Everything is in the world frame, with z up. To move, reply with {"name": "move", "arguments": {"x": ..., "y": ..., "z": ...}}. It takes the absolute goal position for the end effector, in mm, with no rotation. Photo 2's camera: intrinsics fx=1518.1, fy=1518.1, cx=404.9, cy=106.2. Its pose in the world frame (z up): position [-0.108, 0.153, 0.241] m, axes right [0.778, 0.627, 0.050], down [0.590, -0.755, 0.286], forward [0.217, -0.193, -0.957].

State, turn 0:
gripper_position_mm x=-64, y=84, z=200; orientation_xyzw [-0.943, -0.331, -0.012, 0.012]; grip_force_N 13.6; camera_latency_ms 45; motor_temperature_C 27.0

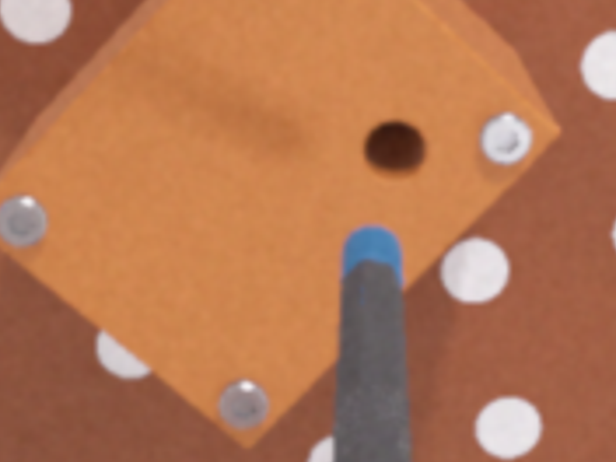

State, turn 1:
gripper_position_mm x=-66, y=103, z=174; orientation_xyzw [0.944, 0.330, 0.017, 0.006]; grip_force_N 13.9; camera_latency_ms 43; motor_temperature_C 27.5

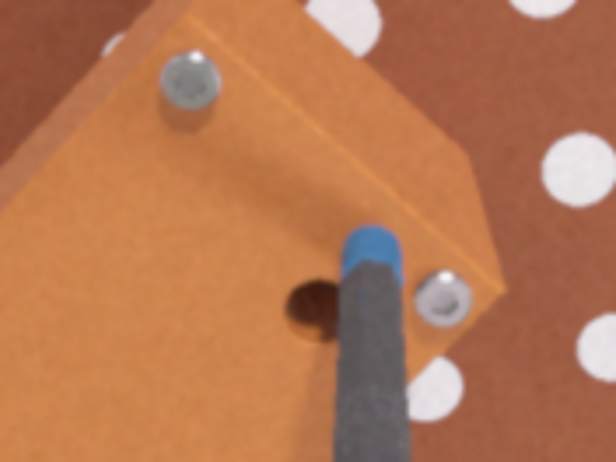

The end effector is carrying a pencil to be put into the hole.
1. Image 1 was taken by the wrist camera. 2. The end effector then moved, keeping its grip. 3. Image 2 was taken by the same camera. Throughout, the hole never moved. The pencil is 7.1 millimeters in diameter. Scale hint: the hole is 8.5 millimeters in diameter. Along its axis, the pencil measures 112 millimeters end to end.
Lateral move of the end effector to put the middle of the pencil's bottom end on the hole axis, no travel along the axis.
{"name": "move", "arguments": {"x": -66, "y": 93, "z": 174}}
